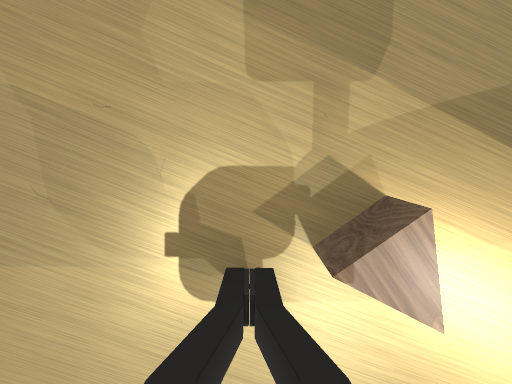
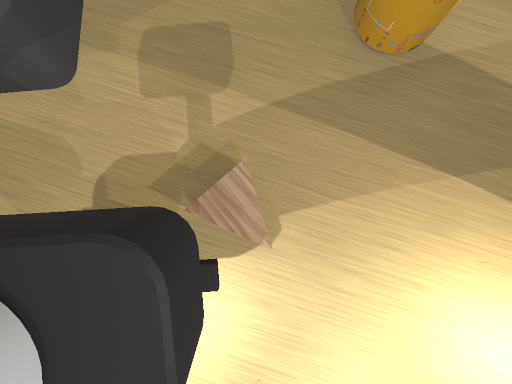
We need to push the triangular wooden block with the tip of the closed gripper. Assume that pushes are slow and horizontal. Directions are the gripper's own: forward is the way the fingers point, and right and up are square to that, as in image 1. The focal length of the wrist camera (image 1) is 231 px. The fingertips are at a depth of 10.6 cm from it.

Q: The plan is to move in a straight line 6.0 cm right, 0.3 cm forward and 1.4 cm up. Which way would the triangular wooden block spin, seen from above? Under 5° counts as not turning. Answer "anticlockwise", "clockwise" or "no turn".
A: clockwise

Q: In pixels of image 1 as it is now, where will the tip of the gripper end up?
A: (381, 255)
